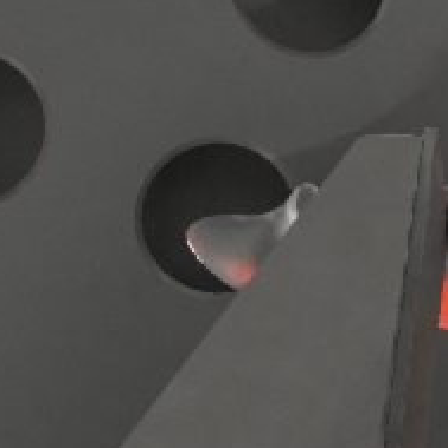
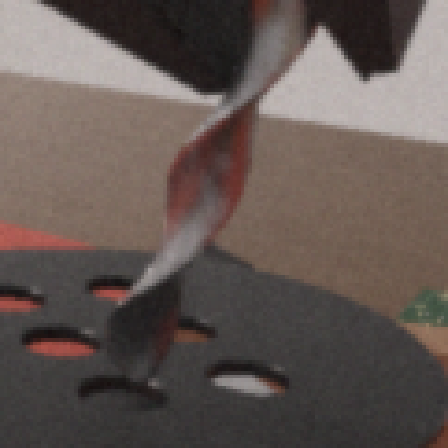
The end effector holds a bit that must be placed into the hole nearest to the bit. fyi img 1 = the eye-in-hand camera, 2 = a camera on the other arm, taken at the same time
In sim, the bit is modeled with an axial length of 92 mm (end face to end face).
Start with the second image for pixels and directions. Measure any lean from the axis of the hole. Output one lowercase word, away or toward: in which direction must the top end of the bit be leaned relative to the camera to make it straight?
away

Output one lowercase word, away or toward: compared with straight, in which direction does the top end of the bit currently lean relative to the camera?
toward

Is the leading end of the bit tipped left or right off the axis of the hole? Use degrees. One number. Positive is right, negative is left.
-14.8

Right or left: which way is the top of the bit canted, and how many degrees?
Right, 14.8 degrees

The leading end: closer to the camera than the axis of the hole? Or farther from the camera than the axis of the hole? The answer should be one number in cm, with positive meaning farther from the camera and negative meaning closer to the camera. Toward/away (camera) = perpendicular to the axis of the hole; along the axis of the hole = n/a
-0.2

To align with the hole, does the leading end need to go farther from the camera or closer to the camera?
farther
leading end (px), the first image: (242, 241)
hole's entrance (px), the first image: (219, 217)
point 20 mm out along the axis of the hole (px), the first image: (223, 220)
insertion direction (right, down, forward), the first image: [-0.22, 0.05, 0.97]
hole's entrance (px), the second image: (122, 392)
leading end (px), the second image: (126, 362)
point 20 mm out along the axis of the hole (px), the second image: (138, 238)
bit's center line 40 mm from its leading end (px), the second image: (262, 53)
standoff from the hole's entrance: 0.5 cm
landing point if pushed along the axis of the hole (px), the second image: (122, 399)
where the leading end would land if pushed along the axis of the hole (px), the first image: (240, 240)

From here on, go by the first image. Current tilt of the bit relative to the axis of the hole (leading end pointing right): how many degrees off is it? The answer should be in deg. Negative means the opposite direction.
-19.9

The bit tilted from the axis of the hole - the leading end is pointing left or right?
left
